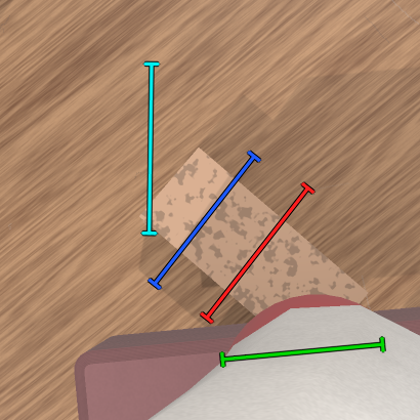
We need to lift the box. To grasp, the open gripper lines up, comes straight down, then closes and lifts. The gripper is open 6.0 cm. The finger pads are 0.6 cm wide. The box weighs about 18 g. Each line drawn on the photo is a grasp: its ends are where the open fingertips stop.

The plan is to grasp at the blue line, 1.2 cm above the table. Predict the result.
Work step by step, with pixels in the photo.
Open fingertips: (154, 283) and (254, 156)
Way in: clear.
The fingers overlap it by 1.5 cm from their tips.
Width at the pads: 3.2 cm
Once gripped, the pads press on it head-on.
Weight: about 18 g
Center of mass: (254, 254), 2.2 cm horizontally from the middle of where it's gripped
The pads can hold that.
Answer: It's held firmly, and lifts cleanly.
